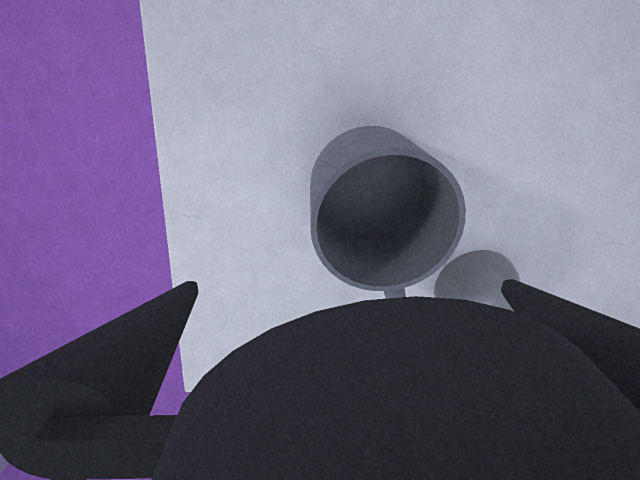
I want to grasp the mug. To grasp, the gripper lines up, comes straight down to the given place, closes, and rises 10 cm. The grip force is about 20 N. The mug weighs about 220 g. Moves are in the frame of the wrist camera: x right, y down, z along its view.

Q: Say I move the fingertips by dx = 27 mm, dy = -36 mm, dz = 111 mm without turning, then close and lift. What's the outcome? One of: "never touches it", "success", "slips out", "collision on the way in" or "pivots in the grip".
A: success

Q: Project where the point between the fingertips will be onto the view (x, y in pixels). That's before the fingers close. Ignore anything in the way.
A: (377, 209)

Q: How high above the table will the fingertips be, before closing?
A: 42 mm
